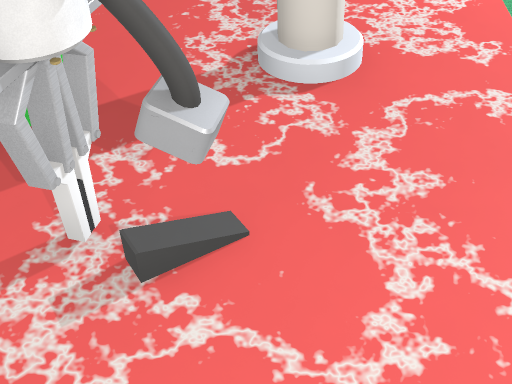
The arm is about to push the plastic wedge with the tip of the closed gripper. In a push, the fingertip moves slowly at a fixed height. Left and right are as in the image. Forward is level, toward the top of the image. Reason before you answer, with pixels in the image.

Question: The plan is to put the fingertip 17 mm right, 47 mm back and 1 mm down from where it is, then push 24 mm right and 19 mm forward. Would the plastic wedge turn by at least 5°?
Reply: Center of mass: [173, 243]
Path: [98, 288] to [145, 262]
The line of the push goes through the center of mass.
That leaves almost no lever to turn it.
Answer: No
